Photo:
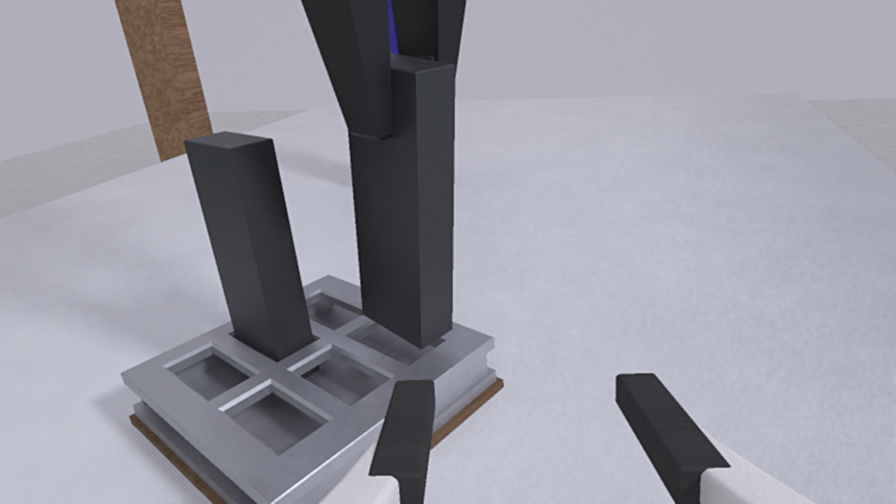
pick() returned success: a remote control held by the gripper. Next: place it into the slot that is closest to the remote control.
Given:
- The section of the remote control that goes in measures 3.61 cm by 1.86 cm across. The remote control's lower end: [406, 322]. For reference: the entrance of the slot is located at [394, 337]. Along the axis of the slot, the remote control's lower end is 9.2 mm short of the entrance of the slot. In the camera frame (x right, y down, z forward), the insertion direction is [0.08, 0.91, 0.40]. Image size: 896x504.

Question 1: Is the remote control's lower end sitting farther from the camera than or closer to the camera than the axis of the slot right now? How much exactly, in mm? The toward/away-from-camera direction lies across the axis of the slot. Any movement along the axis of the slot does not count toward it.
4.4 mm closer

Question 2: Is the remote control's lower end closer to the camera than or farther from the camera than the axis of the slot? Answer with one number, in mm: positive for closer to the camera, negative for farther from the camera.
4.4

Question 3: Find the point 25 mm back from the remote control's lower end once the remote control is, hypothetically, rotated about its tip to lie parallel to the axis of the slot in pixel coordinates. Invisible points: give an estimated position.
[400, 270]

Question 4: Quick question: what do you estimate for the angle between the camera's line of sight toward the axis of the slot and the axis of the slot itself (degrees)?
58

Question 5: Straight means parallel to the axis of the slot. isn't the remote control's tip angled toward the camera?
no

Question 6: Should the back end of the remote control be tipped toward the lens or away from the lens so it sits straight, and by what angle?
Away from the lens, 6°

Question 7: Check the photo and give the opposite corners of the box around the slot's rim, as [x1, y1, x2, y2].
[348, 315, 442, 363]

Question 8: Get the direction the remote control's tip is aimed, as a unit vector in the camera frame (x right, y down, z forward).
[-0.01, 0.88, 0.48]

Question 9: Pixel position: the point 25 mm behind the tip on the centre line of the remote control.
[404, 273]

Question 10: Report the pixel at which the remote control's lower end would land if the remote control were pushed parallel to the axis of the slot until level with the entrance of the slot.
[409, 341]

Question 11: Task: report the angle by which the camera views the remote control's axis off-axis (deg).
54

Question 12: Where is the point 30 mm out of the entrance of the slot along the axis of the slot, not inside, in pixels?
[386, 277]
